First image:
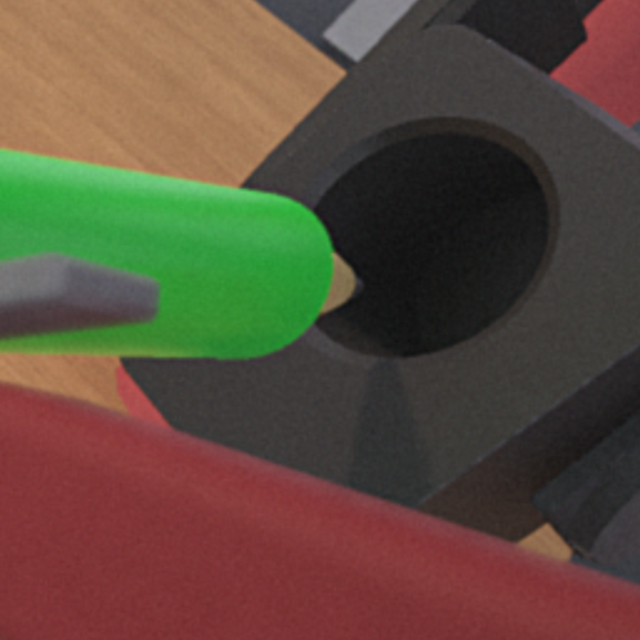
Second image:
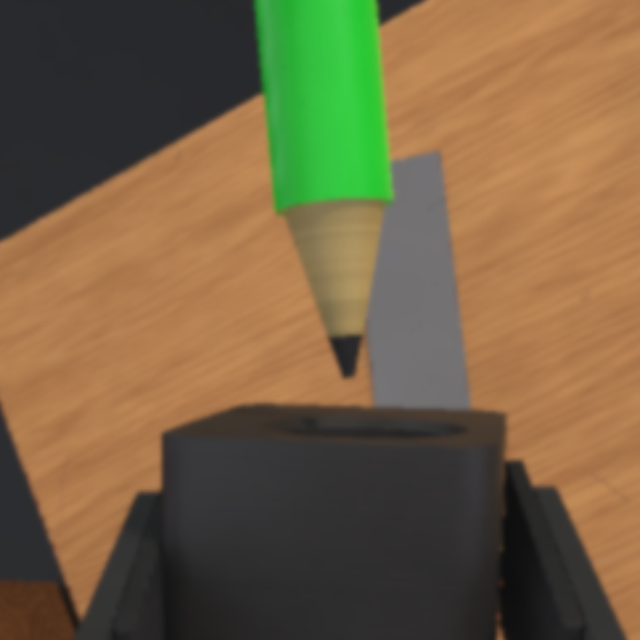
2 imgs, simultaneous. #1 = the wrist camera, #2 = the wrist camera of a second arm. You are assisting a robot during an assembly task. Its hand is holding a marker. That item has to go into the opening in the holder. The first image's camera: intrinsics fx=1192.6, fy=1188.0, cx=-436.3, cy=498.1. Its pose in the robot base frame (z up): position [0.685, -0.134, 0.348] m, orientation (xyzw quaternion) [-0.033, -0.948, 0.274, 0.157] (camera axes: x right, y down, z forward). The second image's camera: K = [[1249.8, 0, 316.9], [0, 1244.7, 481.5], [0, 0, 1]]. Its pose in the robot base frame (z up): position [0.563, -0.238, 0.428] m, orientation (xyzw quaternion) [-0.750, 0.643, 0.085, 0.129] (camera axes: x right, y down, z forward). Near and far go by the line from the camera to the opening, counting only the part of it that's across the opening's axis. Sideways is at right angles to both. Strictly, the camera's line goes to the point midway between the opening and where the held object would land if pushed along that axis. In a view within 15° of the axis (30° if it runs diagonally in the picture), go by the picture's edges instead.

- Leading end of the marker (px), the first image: [355, 287]
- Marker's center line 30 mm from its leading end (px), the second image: [325, 116]
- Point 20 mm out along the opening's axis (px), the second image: [367, 246]
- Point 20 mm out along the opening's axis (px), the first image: [291, 201]
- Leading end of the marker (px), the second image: [348, 378]
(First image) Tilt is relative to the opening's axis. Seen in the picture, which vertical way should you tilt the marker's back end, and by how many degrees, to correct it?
Up, 5°
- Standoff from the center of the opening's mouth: 5.1 mm
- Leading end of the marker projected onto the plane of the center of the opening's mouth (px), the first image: [382, 295]
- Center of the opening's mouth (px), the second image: [363, 426]
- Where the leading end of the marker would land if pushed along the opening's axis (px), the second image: [348, 422]
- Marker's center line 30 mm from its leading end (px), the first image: [177, 270]
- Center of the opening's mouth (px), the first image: [405, 244]
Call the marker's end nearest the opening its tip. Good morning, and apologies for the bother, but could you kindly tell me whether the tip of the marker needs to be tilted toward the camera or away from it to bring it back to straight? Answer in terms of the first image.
Toward
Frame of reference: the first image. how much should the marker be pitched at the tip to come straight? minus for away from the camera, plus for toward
+5°
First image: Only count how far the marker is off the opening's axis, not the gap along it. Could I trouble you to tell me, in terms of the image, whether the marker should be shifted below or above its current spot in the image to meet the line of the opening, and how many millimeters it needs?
Above, 4.9 mm
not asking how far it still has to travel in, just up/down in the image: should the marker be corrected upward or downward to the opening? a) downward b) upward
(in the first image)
b
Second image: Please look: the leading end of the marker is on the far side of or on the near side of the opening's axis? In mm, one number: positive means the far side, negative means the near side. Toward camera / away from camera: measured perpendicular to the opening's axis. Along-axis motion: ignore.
4.6
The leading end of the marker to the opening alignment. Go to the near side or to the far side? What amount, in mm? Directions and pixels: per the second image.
Near side, 4.6 mm
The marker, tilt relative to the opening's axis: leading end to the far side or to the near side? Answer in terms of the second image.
Near side
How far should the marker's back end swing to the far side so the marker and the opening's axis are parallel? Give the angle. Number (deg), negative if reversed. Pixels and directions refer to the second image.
-4
